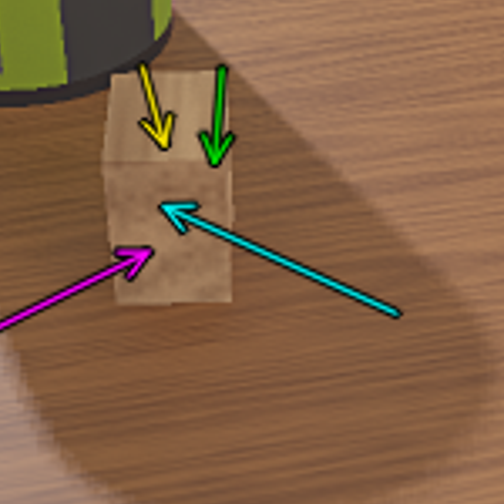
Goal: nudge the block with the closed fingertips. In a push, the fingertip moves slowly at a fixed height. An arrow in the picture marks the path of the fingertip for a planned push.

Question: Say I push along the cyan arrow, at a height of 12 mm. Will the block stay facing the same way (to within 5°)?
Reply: No.
